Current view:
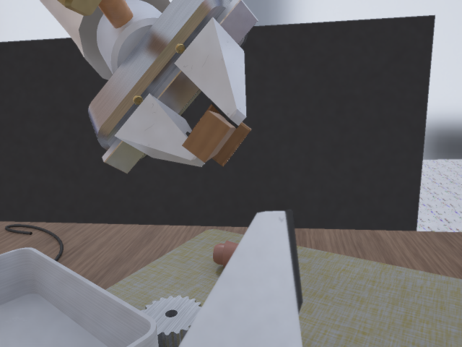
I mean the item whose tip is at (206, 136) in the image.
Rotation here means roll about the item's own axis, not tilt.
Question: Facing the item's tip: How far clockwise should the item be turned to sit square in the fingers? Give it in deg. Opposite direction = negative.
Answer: 5

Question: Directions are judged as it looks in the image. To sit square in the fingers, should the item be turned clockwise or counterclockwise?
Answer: clockwise

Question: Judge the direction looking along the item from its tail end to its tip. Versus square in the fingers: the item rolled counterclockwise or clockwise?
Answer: clockwise

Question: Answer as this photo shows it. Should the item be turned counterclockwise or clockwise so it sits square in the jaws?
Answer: clockwise
